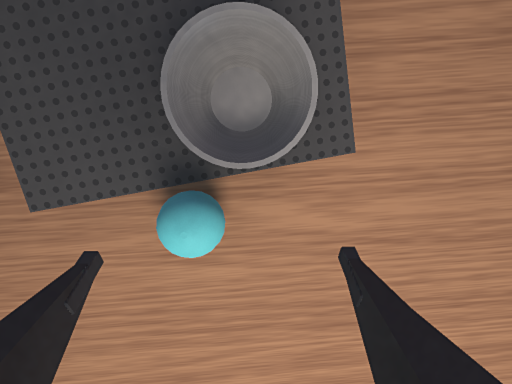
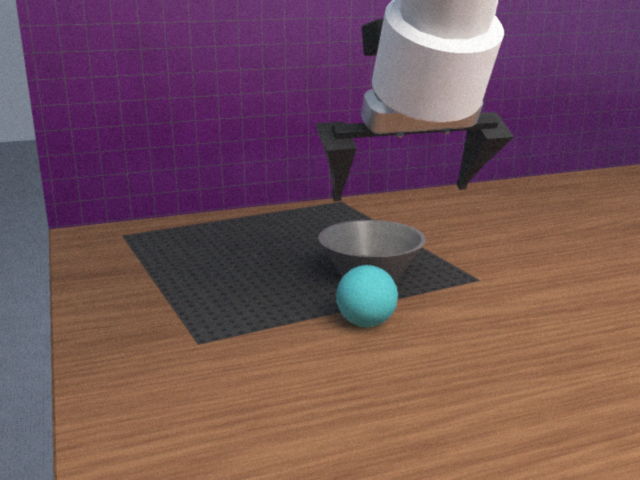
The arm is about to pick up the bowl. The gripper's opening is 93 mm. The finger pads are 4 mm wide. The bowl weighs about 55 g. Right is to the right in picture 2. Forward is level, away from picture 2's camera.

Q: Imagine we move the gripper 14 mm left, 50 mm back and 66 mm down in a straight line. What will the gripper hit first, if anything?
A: Nothing
